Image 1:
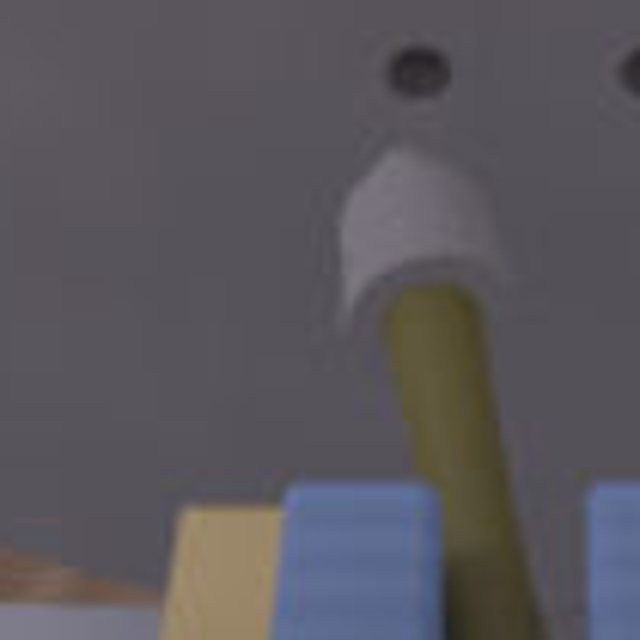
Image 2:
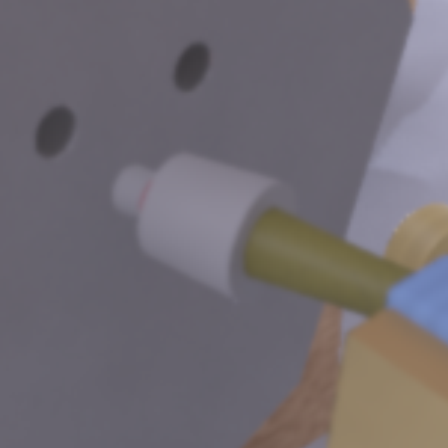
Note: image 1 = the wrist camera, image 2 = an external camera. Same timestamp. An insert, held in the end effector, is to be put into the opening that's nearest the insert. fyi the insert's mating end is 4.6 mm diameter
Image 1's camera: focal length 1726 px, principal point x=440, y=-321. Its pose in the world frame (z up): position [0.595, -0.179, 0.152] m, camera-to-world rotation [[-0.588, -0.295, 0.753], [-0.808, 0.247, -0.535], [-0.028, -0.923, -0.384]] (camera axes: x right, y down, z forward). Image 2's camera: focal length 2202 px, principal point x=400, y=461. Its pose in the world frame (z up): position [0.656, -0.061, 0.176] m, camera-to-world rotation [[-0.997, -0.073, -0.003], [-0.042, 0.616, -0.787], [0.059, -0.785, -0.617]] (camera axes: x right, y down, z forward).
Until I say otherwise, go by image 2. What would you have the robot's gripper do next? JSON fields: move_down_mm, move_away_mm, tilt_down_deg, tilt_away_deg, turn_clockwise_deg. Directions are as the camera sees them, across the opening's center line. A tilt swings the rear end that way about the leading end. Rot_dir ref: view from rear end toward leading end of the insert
{"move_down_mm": -1.5, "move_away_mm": -0.1, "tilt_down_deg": 5, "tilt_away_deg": -9, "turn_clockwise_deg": 0}
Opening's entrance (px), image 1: x=419, y=75
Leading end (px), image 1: x=402, y=170
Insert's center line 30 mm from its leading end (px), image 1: x=469, y=509
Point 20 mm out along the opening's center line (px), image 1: x=408, y=249
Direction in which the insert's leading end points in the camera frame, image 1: [-0.15, -0.40, 0.90]
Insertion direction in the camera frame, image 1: [0.03, -0.38, 0.92]
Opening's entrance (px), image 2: x=57, y=132
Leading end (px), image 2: x=125, y=187
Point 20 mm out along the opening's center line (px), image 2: x=210, y=212
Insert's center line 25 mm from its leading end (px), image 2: x=356, y=280
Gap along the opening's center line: 10.1 mm
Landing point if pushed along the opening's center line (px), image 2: x=50, y=147
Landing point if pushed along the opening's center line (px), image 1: x=408, y=88
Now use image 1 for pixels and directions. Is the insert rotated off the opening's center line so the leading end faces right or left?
Left
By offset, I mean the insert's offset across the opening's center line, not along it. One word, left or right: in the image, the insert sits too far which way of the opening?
left
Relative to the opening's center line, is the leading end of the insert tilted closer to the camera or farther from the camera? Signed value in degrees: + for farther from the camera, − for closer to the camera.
-1
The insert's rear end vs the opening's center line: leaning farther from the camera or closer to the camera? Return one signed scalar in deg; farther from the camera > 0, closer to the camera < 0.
1
